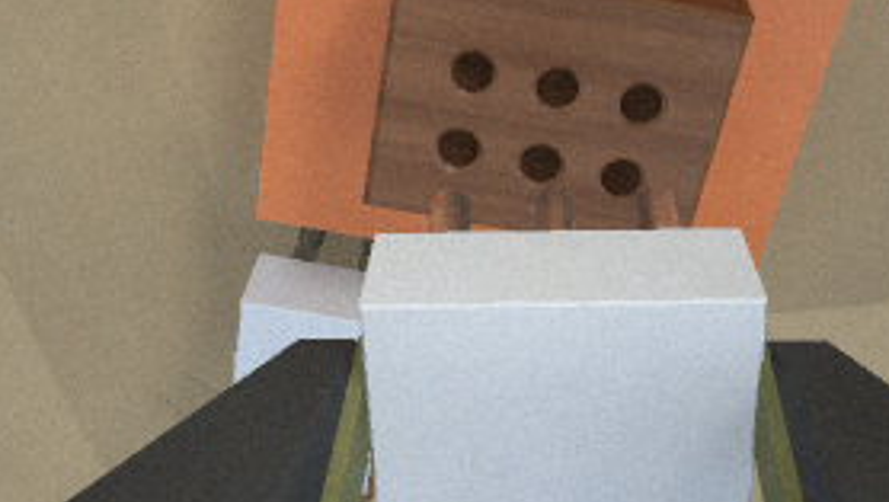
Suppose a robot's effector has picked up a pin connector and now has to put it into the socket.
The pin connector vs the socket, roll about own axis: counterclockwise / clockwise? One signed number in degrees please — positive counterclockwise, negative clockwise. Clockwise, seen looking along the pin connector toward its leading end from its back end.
11.8
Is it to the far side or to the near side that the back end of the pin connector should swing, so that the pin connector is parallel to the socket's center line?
far side
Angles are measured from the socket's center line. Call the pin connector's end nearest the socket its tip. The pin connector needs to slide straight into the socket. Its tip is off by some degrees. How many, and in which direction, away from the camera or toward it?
4.6 degrees, away from the camera.
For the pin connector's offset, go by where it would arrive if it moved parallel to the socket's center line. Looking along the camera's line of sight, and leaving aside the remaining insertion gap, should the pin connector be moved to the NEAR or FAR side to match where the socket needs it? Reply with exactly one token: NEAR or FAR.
NEAR
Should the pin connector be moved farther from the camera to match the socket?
No
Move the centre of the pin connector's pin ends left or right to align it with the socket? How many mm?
left, 1 mm
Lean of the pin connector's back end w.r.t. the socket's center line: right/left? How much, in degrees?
right, 1.4°
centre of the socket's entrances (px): [548, 128]
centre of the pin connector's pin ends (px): [553, 251]
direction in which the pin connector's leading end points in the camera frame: [-0.02, -0.44, 0.90]
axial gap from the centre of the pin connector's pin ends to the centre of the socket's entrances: 30 mm
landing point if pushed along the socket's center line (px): [552, 141]
